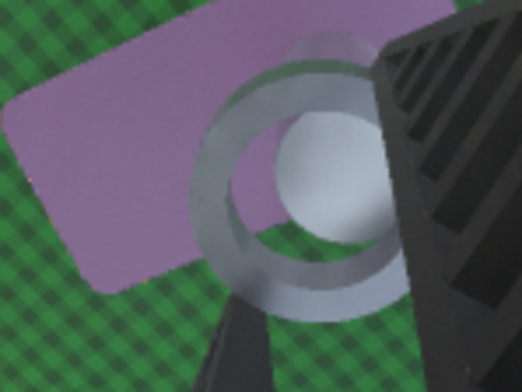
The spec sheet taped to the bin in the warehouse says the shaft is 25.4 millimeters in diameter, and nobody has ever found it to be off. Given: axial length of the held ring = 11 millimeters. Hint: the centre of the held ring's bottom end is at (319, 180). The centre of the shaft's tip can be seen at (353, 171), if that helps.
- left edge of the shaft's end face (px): (276, 185)
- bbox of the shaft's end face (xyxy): [275, 96, 430, 243]
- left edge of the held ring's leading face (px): (198, 202)
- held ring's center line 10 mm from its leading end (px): (322, 202)
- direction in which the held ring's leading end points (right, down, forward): [-0.03, -0.30, 0.95]
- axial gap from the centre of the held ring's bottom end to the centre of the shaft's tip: 1.1 mm
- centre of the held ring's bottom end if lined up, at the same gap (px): (353, 173)
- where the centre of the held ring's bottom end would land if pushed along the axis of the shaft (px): (319, 178)

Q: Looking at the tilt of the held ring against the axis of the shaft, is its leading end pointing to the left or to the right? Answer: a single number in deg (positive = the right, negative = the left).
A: 0

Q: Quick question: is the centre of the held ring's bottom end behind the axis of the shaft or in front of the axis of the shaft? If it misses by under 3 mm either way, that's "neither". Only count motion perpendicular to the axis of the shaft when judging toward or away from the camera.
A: neither

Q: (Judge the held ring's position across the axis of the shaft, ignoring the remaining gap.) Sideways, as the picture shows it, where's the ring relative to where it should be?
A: Too far left
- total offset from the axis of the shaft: 5.6 mm
